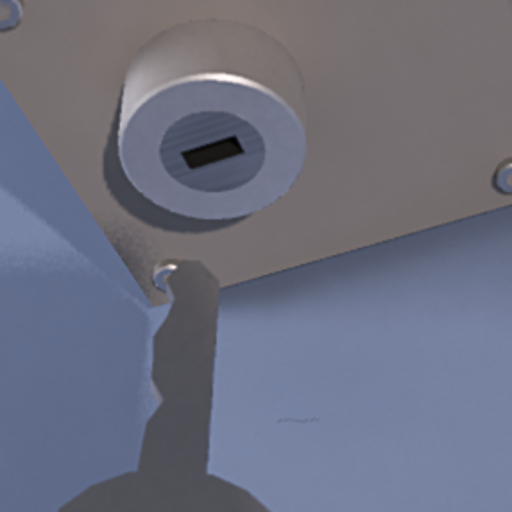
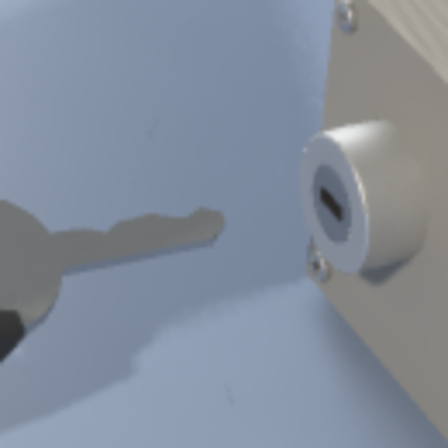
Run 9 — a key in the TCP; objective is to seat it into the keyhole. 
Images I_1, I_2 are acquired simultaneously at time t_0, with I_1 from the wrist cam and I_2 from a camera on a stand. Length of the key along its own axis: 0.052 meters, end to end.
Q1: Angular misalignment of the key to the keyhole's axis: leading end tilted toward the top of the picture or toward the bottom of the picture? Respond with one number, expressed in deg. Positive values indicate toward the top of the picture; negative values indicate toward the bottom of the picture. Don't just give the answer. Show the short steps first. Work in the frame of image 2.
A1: Leading end at (222, 221)
30 mm back along its center line: (43, 256)
If it were straight, that would be at (46, 263)
The difference has a component of 7.0 px toward the top of the picture
At about 6.71 px/mm, that's 7.0 / 6.71 = 1.0 mm
Its back end leans asin(1.0 / 30) = 2° that way, so its leading end points toward the bottom of the picture
=> -2
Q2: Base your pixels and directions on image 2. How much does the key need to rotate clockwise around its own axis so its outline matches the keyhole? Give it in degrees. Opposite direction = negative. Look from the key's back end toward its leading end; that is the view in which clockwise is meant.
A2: -22
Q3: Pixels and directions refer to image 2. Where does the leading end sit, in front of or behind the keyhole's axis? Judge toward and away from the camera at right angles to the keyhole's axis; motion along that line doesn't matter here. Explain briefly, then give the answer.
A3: Image 2: leading end at (222, 221), keyhole at (331, 203)
Image 1: leading end at (190, 267), keyhole at (212, 152)
Let g be the gap along the axis, d the offset away from image 2's camera, and s the offset downward in image 2
s ≈ -1.4 mm
In image 2 it looks 17.2 mm out along the axis: 0.9 g + 0.44 d = 17.2
In image 1 it looks -2.0 mm across the axis (right is positive): -0.45 d + 0.9 s = -2.0
Solving: g = 18.3 mm, d = 1.6 mm
=> Behind
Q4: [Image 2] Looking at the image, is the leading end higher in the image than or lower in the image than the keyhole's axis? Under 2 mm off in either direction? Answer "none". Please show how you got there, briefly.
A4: Leading end at (222, 221), keyhole at (331, 203)
Gap along the axis ≈ 18.2 mm
Pushed straight in, it lands at (324, 196)
Its miss has a component of 8.9 px toward the top of the picture
Scale that way ≈ 6.47 px/mm
Offset = 8.9 / 6.47 = 1.4 mm
=> none
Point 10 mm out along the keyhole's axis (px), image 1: (211, 210)
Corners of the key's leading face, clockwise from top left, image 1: (181, 259), (199, 260), (200, 276), (182, 275)
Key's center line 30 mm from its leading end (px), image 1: (169, 496)
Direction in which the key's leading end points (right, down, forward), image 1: [0.04, -0.71, 0.71]
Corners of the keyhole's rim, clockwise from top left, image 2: (322, 183), (343, 208), (341, 224), (320, 199)
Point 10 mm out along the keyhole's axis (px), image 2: (275, 217)
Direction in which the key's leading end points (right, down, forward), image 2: [0.89, -0.10, 0.44]
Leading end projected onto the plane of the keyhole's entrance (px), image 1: (195, 158)
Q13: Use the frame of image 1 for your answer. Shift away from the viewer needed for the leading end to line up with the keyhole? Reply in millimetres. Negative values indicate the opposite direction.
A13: -1.0
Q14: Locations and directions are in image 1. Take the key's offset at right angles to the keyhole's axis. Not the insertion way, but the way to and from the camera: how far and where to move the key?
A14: 1.0 mm closer to the camera
